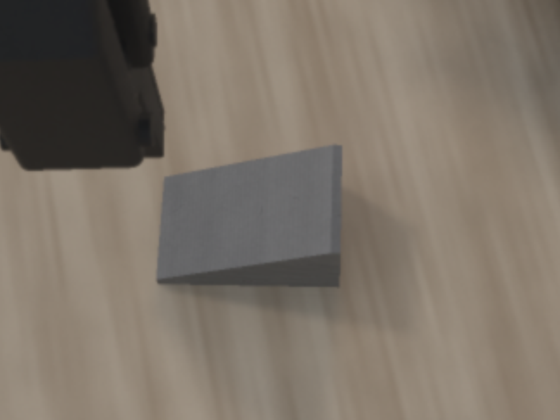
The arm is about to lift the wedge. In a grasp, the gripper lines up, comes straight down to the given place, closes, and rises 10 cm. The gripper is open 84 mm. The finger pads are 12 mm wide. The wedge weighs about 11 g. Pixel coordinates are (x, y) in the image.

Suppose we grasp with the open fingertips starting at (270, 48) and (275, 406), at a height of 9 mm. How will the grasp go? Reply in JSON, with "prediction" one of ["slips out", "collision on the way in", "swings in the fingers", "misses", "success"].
{"prediction": "success"}
